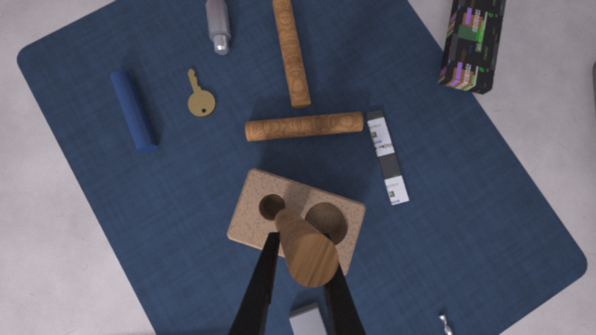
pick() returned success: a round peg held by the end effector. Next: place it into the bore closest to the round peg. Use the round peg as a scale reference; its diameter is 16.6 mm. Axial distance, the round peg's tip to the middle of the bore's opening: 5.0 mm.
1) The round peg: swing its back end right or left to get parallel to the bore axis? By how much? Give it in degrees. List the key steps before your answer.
Leading end at (286, 220)
50 mm back along its center line: (295, 233)
If it were straight, that would be at (284, 229)
The difference has a component of 11.3 px right
At about 2.0 px/mm, that's 11.3 / 2.0 = 5.6 mm
Its back end leans asin(5.6 / 50) = 6° that way, so its leading end points left
Answer: left, 6°
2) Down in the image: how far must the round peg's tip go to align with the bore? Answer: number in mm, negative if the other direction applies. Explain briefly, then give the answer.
Leading end at (286, 220), bore at (272, 206)
Gap along the axis ≈ 5.0 mm
Pushed straight in, it lands at (286, 220)
Its miss has a component of 13.3 px down in the image
Scale that way ≈ 1.42 px/mm
Offset = 13.3 / 1.42 = 9.4 mm
Answer: -9.4
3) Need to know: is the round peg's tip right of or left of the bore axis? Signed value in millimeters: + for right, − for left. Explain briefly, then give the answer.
Leading end at (286, 220), bore at (272, 206)
Gap along the axis ≈ 5.0 mm
Pushed straight in, it lands at (286, 220)
Its miss has a component of 14.6 px right
Scale that way ≈ 1.41 px/mm
Offset = 14.6 / 1.41 = 10.4 mm
Answer: 10.4
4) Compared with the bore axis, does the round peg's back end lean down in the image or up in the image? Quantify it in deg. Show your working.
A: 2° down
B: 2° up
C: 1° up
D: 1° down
Leading end at (286, 220)
50 mm back along its center line: (295, 233)
If it were straight, that would be at (284, 229)
The difference has a component of 3.9 px down in the image
At about 2.05 px/mm, that's 3.9 / 2.05 = 1.9 mm
Its back end leans asin(1.9 / 50) = 2° that way, so its leading end points up in the image
Answer: A
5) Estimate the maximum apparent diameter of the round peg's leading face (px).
24 px
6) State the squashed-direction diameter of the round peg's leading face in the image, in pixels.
24 px
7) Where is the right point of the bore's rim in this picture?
(285, 206)
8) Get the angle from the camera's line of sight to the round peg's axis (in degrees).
9°
